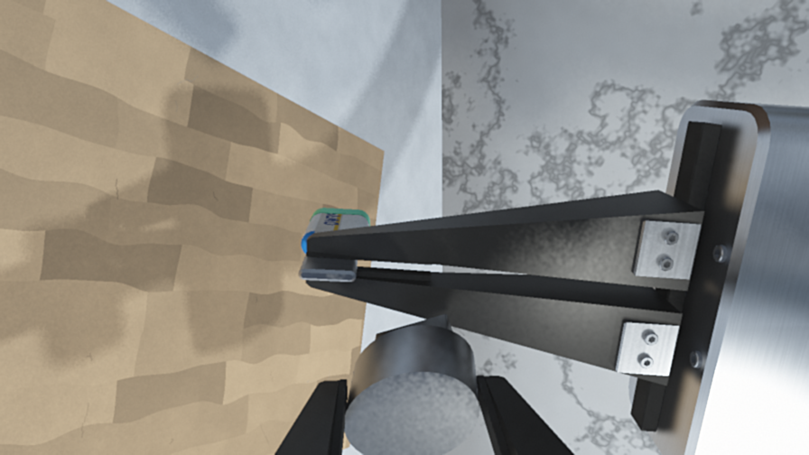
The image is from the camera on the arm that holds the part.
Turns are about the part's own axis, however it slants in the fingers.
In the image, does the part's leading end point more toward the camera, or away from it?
Away
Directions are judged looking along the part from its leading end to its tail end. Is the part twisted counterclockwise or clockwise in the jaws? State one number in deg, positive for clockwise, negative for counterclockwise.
18
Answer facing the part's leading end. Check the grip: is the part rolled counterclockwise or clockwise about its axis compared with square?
Clockwise
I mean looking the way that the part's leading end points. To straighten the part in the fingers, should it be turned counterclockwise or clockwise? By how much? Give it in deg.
18 degrees clockwise
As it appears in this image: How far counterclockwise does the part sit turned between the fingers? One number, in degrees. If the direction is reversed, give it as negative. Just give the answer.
18
